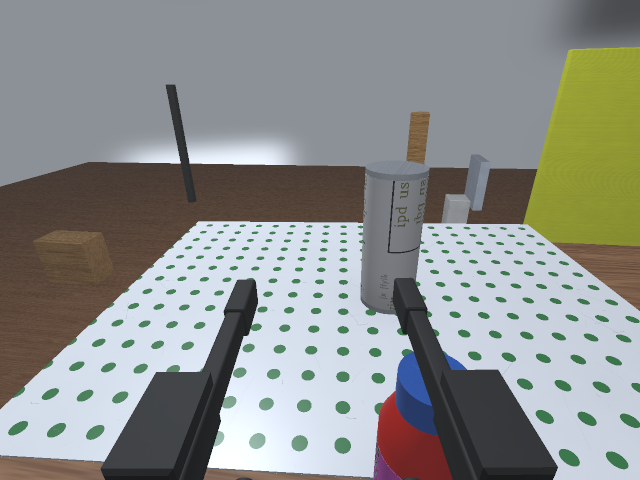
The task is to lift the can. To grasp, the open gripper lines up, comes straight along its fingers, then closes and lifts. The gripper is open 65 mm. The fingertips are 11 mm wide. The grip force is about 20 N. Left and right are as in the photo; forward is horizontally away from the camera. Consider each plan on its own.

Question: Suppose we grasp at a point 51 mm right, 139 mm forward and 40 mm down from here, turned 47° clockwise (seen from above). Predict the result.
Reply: It slips out as the fingers close.

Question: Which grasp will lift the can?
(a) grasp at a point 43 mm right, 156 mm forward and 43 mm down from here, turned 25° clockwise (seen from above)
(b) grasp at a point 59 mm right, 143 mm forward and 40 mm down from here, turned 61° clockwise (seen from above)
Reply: (b)

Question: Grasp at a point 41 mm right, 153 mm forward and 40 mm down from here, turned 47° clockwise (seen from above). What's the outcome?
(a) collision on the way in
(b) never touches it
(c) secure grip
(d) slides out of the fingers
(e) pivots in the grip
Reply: a

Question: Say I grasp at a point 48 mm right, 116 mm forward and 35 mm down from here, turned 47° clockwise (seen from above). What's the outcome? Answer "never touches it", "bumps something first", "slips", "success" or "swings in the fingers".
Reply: never touches it
